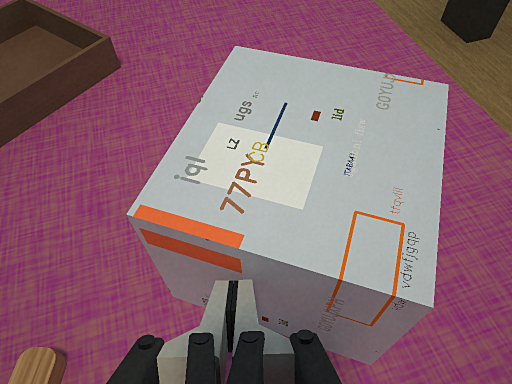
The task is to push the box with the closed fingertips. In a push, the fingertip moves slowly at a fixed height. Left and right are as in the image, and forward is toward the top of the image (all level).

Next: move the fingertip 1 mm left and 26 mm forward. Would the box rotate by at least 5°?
Yes

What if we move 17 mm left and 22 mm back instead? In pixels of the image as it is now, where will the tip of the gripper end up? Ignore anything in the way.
(183, 360)

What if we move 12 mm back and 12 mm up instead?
(231, 323)

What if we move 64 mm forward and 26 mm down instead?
(242, 201)

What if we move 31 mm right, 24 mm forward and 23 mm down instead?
(306, 267)
